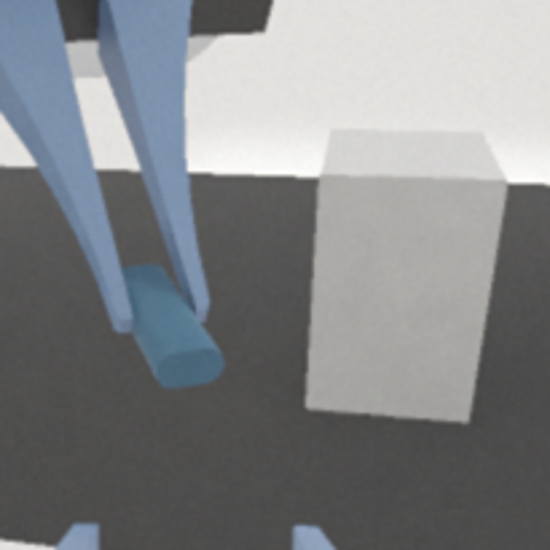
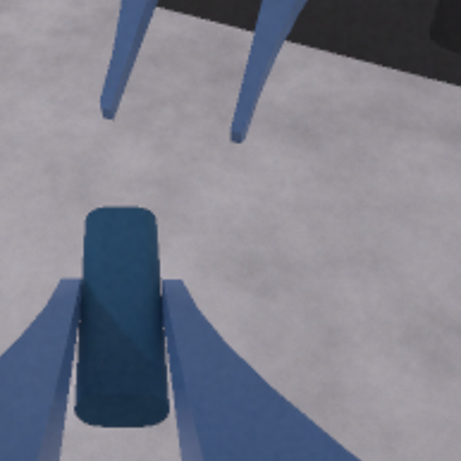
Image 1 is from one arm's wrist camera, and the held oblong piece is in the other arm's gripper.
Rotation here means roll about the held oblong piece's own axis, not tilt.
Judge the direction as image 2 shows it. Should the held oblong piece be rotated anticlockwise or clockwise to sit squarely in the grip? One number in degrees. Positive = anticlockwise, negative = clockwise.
0
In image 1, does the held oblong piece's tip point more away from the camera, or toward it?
Toward
